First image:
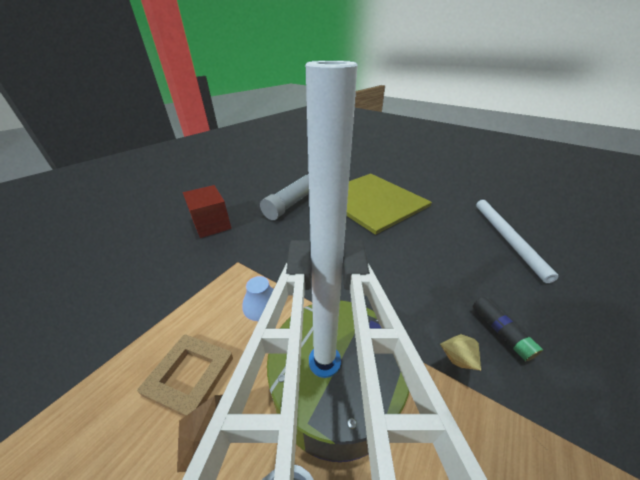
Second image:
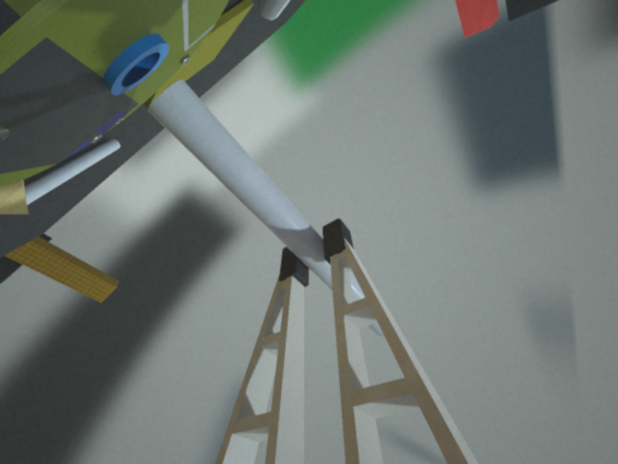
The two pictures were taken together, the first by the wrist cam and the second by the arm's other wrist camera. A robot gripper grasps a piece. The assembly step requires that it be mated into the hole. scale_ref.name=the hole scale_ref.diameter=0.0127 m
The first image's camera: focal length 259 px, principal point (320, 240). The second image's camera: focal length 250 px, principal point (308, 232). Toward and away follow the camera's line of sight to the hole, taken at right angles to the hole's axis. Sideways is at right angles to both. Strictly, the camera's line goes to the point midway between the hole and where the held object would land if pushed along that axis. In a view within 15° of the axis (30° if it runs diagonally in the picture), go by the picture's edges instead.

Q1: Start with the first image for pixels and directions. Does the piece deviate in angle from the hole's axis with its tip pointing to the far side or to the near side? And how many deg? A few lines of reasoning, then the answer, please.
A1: If it were straight, the piece would be seen about 28° from end-on
It's seen about 28° from end-on
Its rear end leans 28 - 28 = 0°
Answer: 0°
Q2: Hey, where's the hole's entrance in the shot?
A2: (324, 359)
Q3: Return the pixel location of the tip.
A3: (324, 353)
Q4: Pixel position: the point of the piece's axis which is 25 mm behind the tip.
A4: (325, 328)
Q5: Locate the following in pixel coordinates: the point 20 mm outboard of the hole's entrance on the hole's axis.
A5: (325, 341)
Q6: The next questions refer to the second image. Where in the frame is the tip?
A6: (165, 95)
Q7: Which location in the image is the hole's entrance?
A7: (141, 70)
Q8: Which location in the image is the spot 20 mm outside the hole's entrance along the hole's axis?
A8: (203, 135)
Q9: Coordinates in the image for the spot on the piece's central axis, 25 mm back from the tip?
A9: (233, 167)
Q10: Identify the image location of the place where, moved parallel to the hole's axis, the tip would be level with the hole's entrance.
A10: (141, 69)
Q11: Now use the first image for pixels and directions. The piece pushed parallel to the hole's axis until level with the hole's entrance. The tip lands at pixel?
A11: (324, 359)
